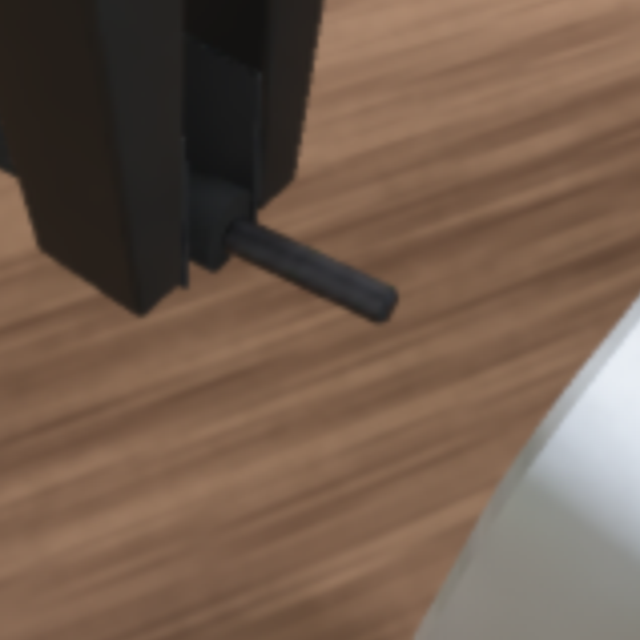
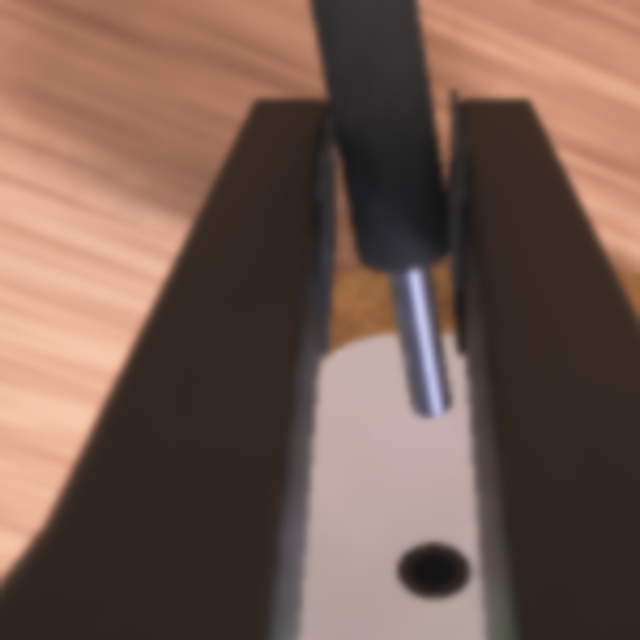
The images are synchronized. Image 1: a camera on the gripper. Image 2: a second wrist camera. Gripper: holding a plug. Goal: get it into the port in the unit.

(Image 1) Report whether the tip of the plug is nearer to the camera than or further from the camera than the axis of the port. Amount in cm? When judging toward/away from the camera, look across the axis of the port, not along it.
Further, 0.2 cm

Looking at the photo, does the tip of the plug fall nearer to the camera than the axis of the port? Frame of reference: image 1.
No

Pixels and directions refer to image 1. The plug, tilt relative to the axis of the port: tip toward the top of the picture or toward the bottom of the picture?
Up
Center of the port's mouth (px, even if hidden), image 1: [565, 413]
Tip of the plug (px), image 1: [391, 308]
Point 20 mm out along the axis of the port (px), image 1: [393, 288]
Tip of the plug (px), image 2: [432, 409]
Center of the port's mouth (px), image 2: [434, 570]
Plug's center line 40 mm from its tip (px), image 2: [366, 19]
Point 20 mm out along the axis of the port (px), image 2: [436, 423]
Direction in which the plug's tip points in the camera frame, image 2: [0.15, 0.87, 0.47]
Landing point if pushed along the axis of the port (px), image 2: [430, 551]
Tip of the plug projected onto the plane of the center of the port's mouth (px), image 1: [556, 429]
